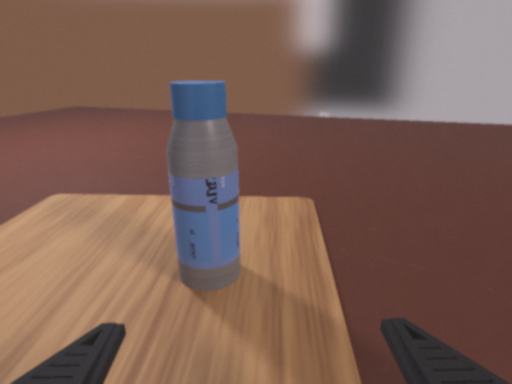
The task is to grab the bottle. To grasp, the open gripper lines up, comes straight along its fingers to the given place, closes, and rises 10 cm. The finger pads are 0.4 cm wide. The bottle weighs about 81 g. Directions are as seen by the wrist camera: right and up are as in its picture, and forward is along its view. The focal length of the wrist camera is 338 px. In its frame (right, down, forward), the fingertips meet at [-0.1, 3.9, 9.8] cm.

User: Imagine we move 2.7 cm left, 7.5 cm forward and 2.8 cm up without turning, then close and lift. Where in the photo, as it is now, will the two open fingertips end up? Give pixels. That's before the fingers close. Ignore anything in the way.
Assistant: [130, 214] and [274, 212]

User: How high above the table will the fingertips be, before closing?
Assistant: 5.0 cm

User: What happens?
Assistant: The fingers miss it, and close on air.

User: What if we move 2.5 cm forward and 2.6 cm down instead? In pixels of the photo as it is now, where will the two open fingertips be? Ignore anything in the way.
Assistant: [152, 371] and [354, 367]
